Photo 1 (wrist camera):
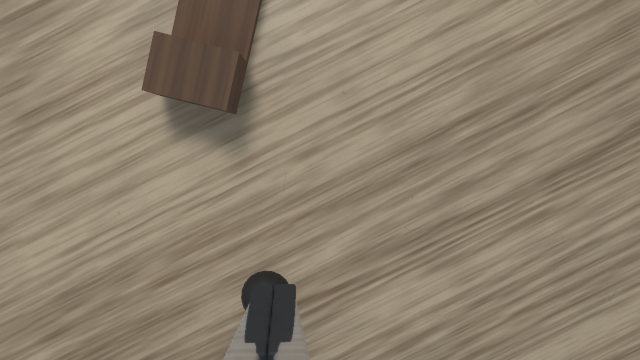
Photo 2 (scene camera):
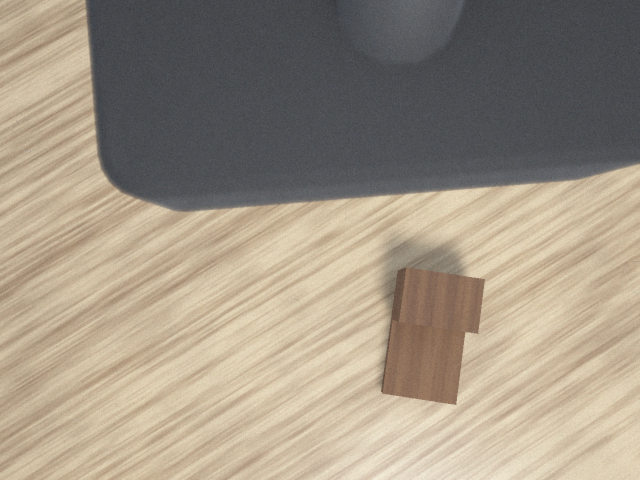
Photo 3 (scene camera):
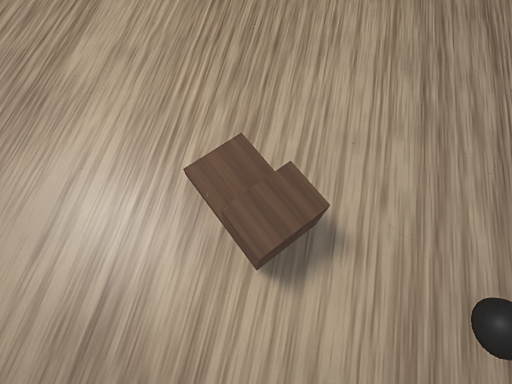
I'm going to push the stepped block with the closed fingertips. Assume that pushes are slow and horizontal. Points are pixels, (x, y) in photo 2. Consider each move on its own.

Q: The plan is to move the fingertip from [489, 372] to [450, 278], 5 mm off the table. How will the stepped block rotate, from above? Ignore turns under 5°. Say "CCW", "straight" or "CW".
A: CCW

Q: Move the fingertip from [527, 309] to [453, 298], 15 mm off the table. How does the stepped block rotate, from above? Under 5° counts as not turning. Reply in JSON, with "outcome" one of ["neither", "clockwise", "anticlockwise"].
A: {"outcome": "anticlockwise"}

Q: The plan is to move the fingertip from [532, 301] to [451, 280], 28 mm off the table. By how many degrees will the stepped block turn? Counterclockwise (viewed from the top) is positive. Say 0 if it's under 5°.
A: 26

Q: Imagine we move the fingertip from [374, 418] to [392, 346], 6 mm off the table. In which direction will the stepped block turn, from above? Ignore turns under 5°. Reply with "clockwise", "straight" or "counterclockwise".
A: clockwise

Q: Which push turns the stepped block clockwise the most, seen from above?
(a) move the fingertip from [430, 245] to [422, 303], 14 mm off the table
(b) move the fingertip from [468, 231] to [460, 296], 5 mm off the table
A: (b)

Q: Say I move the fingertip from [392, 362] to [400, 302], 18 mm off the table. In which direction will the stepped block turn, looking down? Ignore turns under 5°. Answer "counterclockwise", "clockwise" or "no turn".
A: clockwise

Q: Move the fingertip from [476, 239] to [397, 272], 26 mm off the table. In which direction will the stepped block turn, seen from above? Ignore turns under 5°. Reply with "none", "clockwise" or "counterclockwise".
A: counterclockwise
